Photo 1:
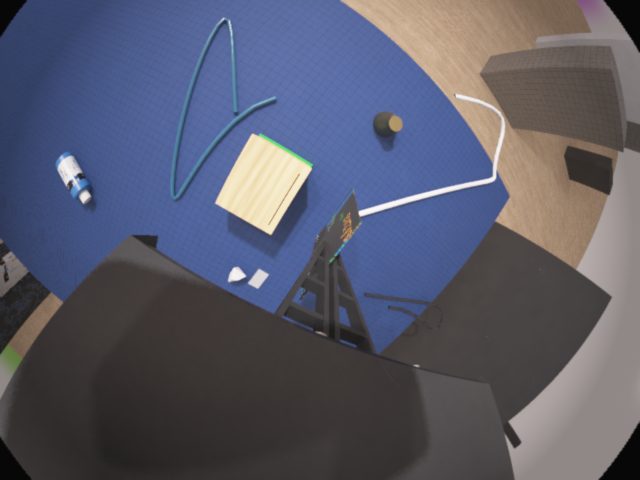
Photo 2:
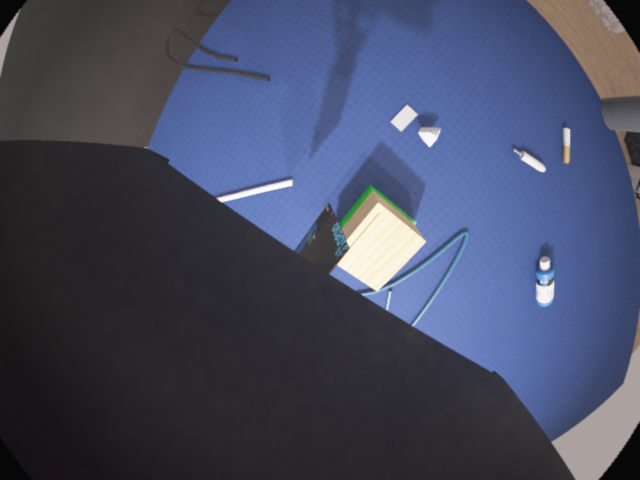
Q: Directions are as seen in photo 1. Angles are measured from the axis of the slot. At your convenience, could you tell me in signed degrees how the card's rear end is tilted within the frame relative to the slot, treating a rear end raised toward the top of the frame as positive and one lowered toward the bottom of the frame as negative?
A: -2°

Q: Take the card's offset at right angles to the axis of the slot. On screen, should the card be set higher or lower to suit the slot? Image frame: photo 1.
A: higher

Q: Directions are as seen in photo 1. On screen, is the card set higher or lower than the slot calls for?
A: lower

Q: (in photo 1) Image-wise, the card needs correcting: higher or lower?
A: Higher

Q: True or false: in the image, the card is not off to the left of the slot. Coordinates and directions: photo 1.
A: True

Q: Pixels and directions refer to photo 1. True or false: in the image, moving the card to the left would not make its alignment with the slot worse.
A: True

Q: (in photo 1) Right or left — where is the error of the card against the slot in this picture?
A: Right

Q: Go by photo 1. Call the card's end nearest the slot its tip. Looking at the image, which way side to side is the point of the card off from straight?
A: Right

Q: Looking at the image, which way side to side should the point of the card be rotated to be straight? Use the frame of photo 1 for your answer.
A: Left
